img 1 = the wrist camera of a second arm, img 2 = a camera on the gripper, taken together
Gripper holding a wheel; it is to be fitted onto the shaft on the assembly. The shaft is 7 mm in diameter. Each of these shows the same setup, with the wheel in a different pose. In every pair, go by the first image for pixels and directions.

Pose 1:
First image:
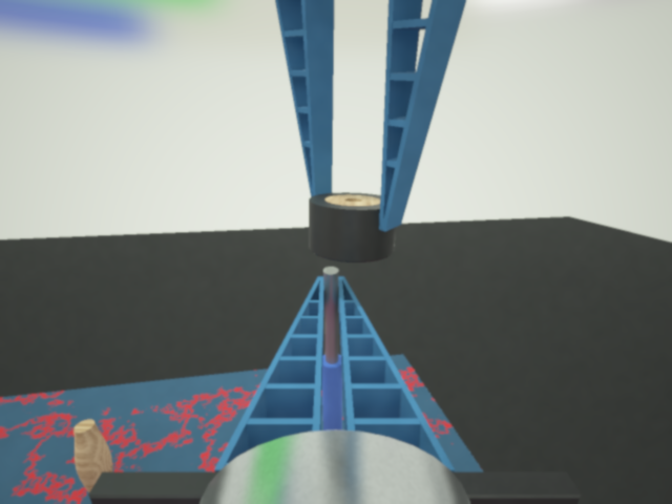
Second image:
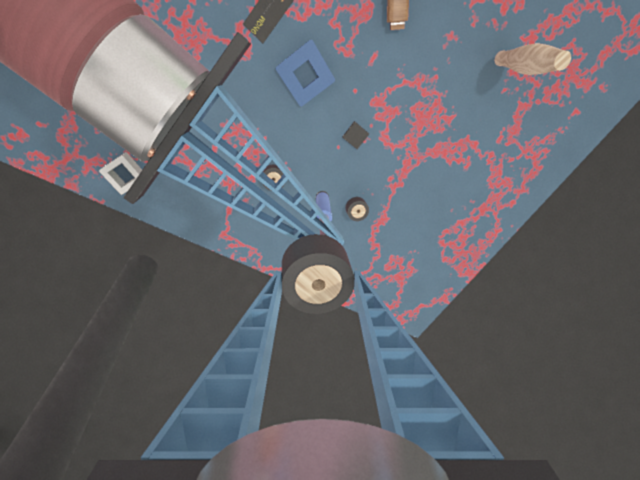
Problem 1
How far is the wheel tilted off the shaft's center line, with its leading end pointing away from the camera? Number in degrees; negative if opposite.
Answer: -9
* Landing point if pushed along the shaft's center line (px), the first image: (350, 271)
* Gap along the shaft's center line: 11.5 mm

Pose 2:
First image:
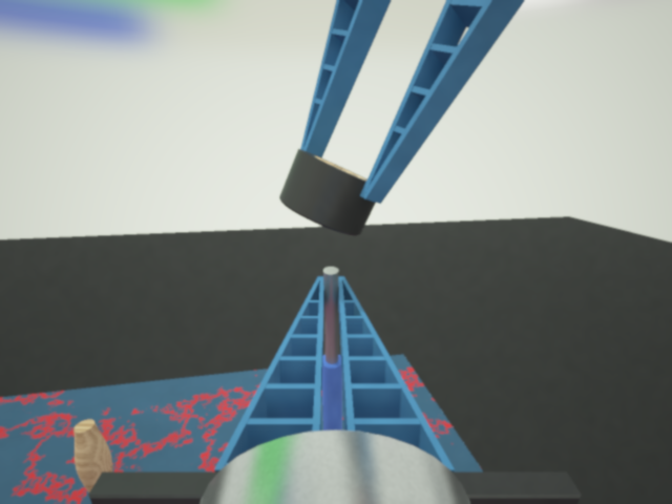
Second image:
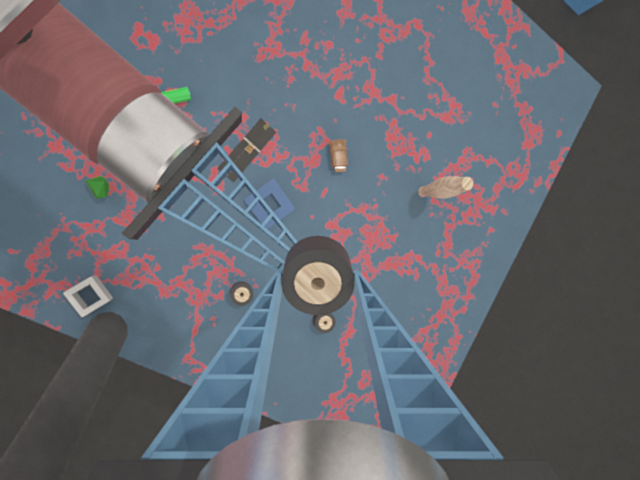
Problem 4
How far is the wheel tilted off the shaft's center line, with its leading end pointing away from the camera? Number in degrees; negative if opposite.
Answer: -11
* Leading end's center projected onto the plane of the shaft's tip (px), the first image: (321, 271)
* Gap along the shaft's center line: 26.6 mm

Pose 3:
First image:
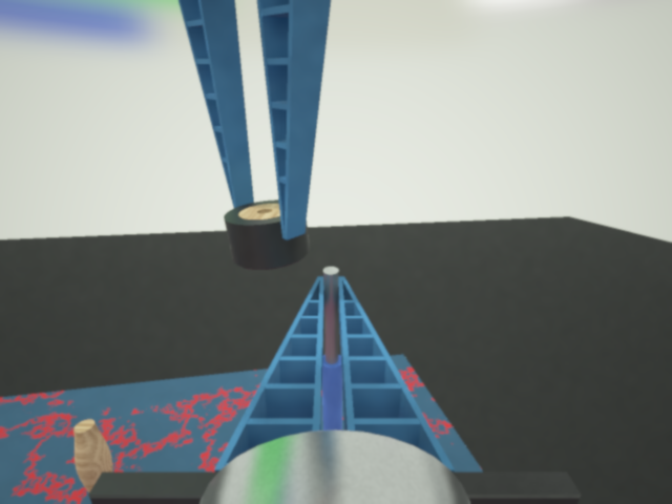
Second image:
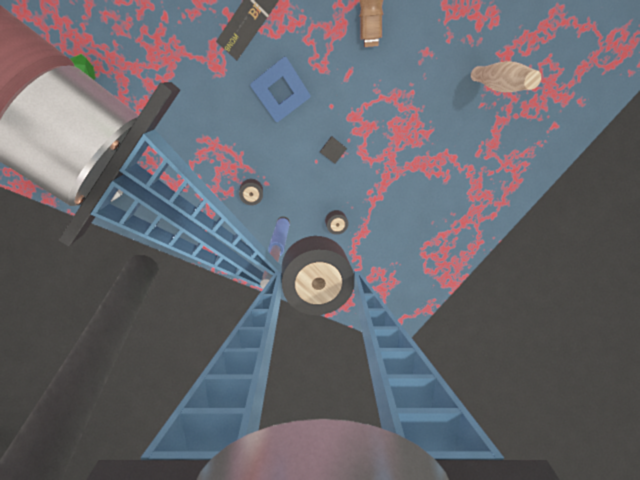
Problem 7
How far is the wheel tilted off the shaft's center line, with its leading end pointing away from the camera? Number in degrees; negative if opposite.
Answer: -4
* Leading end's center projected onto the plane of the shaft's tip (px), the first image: (272, 258)
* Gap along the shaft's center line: 2.7 mm
